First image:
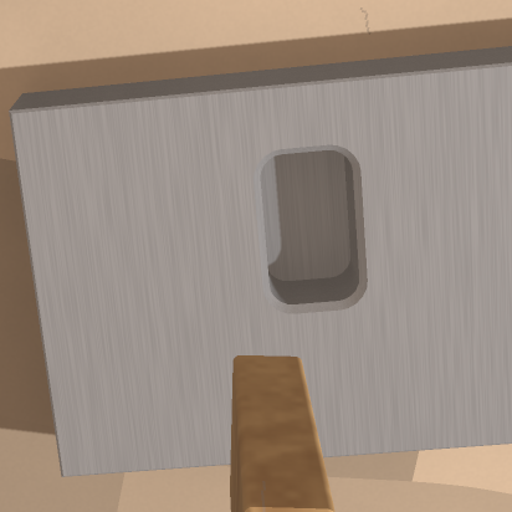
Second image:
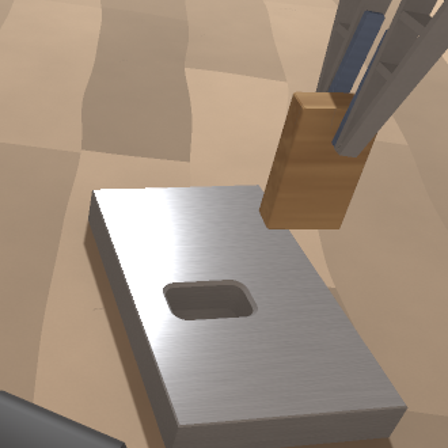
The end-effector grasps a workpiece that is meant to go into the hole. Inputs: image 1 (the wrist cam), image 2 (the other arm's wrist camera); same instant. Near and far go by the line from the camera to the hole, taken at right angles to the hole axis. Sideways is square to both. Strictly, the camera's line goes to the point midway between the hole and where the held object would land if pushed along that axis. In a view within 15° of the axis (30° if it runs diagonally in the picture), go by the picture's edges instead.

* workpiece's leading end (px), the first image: [265, 426]
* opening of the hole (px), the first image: [311, 231]
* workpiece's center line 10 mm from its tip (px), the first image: [270, 465]
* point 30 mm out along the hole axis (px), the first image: [333, 303]
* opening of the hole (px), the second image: [209, 299]
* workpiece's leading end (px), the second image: [298, 220]
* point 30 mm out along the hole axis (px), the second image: [232, 224]
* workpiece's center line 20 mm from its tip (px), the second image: [319, 158]
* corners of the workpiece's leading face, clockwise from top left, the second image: [257, 210], [329, 210], [340, 230], [266, 230]
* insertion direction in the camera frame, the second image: [-0.07, 0.76, 0.65]
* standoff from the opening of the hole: 39.4 mm
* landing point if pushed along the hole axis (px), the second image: [260, 321]
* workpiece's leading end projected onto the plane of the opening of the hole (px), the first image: [250, 307]
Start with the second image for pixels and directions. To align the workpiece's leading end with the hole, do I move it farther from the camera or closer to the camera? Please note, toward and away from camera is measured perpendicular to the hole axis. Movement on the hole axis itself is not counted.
farther
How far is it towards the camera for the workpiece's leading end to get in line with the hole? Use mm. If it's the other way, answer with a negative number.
-2.5
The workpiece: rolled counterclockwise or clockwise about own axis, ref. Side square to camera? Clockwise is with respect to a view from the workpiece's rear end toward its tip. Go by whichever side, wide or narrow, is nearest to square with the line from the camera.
counterclockwise
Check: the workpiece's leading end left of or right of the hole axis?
right
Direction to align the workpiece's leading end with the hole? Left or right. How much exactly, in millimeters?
16.7 mm left
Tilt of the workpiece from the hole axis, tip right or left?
right
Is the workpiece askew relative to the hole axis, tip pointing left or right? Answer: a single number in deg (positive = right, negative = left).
2
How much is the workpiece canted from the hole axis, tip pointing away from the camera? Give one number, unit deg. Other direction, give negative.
1
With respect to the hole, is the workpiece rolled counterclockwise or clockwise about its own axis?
clockwise
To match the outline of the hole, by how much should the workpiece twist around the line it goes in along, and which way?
Anticlockwise, 6°.
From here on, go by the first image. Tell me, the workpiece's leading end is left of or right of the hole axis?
left
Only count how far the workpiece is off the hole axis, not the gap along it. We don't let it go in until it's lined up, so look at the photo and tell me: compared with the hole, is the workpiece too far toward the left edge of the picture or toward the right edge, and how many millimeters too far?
Toward the left edge, 12.5 mm
